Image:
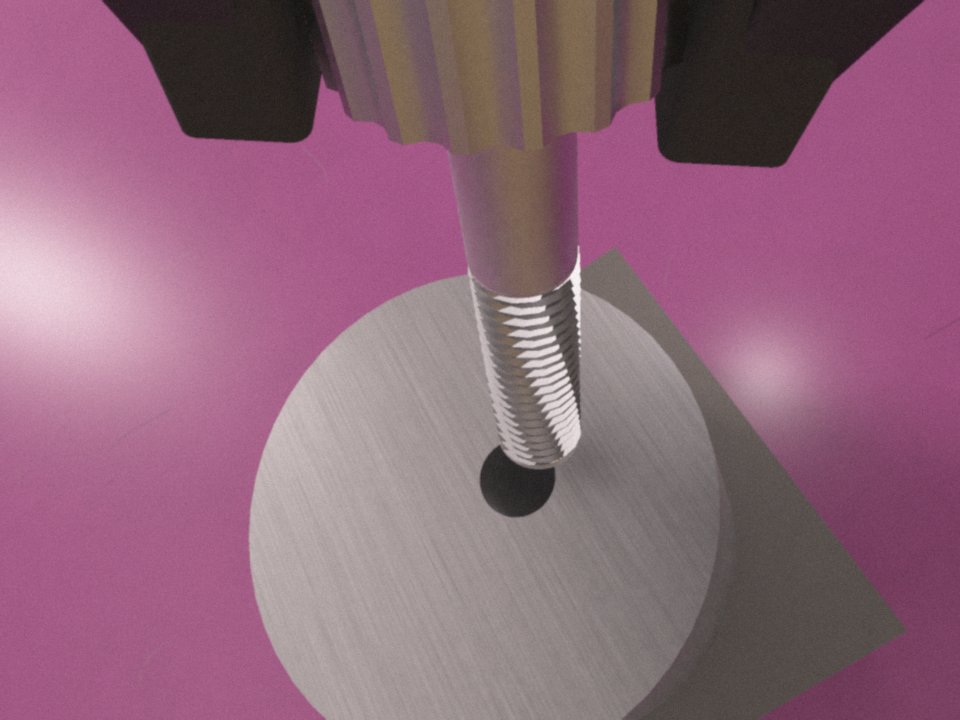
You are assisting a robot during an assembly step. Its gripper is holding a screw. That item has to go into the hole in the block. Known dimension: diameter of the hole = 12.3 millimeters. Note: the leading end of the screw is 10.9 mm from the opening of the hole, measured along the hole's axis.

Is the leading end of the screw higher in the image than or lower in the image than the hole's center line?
Higher
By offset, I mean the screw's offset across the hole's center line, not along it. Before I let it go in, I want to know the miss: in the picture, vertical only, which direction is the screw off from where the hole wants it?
Up
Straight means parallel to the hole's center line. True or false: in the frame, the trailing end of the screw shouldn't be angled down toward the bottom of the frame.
False
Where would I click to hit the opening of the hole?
(517, 477)
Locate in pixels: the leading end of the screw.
(539, 433)
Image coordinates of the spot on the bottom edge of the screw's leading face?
(540, 470)
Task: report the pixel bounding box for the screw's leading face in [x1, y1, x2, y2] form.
[499, 399, 579, 469]
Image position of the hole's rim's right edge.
(555, 474)
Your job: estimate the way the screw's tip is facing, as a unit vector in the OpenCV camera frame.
[0.11, 0.58, 0.81]
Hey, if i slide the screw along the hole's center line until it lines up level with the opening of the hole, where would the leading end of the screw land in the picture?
(558, 451)
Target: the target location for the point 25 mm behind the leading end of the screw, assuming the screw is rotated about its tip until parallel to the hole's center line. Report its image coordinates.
(481, 380)
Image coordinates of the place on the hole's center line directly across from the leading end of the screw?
(494, 462)
